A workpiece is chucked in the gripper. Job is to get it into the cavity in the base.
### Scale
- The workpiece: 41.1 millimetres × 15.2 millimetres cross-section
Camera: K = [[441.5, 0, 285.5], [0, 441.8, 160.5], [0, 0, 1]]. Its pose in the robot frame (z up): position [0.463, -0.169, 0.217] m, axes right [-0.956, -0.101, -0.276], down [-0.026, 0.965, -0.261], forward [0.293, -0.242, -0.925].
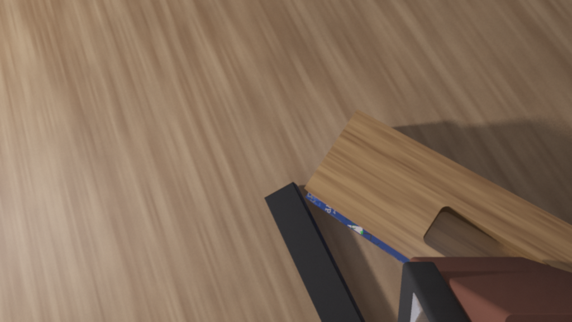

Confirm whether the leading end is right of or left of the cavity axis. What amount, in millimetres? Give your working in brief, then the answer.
Leading end at (468, 278), cavity at (485, 254)
Gap along the axis ≈ 7.1 mm
Pushed straight in, it lands at (466, 278)
Its miss has a component of 22.4 px left
Scale that way ≈ 2.93 px/mm
Offset = 22.4 / 2.93 = 7.6 mm
Answer: Left, 7.6 mm
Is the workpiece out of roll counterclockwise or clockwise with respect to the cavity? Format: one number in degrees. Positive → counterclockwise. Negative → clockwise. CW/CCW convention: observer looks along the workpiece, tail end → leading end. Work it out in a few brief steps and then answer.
Across its leading end, its midline runs from (467, 256) to (468, 300)
Matched to the cavity, that would run from (479, 260) to (456, 296)
So it's rolled about 34° counterclockwise
Answer: 34
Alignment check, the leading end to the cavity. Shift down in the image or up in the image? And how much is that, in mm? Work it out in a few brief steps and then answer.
Leading end at (468, 278), cavity at (485, 254)
Gap along the axis ≈ 7.1 mm
Pushed straight in, it lands at (466, 278)
Its miss has a component of 24.5 px down in the image
Scale that way ≈ 2.82 px/mm
Offset = 24.5 / 2.82 = 8.7 mm
Answer: Up, 8.7 mm
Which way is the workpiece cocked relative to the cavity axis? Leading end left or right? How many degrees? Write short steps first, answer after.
Leading end at (468, 278)
30 mm back along its center line: (511, 301)
If it were straight, that would be at (479, 277)
The difference has a component of 30.7 px right
At about 3.8 px/mm, that's 30.7 / 3.8 = 8.1 mm
Its tail end leans asin(8.1 / 30) = 16° that way, so its leading end points left
Answer: Left, 16°
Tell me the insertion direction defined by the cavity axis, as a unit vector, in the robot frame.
[0.00, 0.00, -1.00]
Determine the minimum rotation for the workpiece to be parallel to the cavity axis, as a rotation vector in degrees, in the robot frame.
[11, 17, 0]
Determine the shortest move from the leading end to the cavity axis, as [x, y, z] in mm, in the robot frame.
[-6.7, -9.4, 0.0]
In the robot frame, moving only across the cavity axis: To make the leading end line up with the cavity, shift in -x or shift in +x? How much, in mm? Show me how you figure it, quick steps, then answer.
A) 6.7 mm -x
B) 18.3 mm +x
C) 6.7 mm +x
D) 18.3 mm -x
Move right ≈ 7.6 mm, along [-0.99, -0.10, 0.00]
Move down in the image ≈ -8.7 mm, along [-0.10, 0.99, 0.00]
x: 7.6 × -0.99 + -8.7 × -0.1 = -6.7 mm
Answer: A
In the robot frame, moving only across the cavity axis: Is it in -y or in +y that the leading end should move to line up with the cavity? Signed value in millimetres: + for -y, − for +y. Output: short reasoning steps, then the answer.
Move right ≈ 7.6 mm, along [-0.99, -0.10, 0.00]
Move down in the image ≈ -8.7 mm, along [-0.10, 0.99, 0.00]
y: 7.6 × -0.1 + -8.7 × 0.99 = -9.4 mm
Answer: 9.4
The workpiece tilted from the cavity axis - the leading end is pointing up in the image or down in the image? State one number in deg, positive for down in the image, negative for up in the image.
-13
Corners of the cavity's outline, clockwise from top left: (444, 203), (557, 269), (531, 311), (420, 240)
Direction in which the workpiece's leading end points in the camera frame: [0.00, 0.05, 1.00]
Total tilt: 20°
